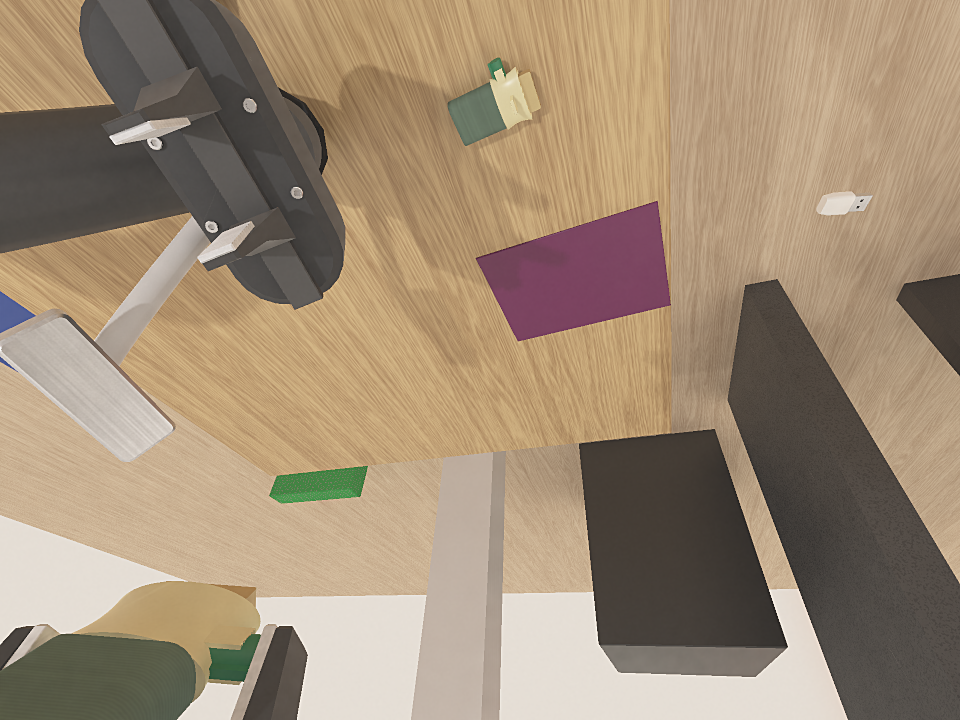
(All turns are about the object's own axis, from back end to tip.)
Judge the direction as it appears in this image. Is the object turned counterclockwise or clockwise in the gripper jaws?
clockwise
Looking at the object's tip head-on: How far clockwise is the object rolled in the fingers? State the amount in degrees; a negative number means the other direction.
-2
